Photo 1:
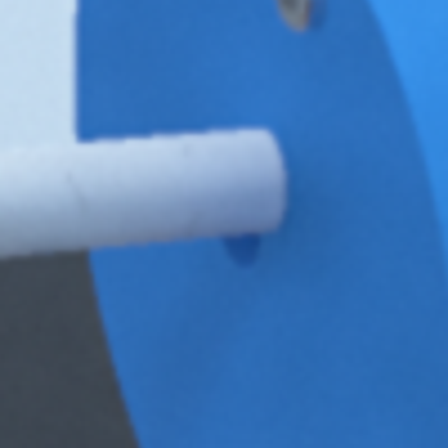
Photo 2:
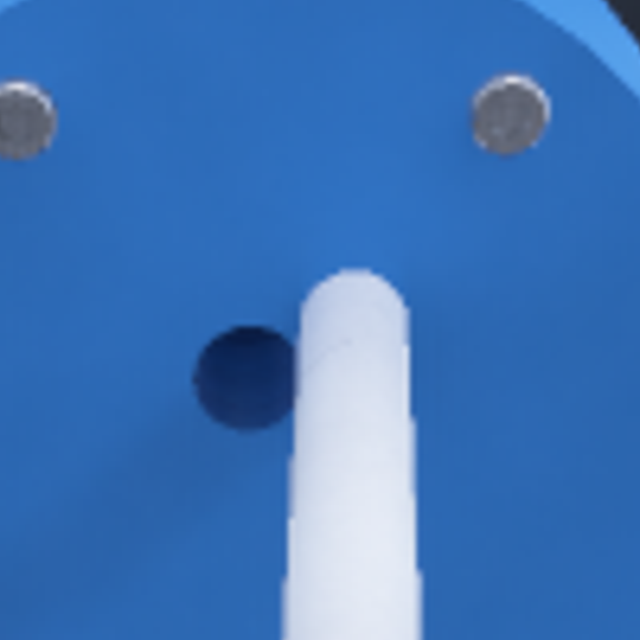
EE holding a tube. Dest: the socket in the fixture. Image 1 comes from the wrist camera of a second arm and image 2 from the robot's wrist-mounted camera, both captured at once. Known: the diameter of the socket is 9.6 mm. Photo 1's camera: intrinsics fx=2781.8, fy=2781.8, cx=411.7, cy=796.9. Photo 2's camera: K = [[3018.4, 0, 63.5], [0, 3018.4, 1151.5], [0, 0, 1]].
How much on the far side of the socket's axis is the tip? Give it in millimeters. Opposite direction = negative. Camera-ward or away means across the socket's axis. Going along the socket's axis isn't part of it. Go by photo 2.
-4.3
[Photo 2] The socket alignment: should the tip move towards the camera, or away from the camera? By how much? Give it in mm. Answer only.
4.3 mm away
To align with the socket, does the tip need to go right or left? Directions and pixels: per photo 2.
Left
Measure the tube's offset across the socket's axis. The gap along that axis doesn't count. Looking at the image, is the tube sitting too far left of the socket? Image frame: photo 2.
No
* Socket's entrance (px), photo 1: [236, 219]
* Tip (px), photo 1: [265, 180]
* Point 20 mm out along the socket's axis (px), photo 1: [38, 258]
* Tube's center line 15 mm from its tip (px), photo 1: [108, 194]
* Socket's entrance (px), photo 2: [249, 379]
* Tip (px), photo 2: [353, 324]
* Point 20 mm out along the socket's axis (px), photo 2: [252, 480]
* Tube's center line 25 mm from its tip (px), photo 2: [352, 424]
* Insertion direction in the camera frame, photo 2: [0.04, -0.61, 0.79]
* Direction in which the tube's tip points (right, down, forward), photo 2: [0.08, -0.54, 0.84]
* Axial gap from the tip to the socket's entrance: 0.6 mm
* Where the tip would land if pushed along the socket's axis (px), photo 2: [353, 321]
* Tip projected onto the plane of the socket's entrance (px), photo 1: [271, 179]
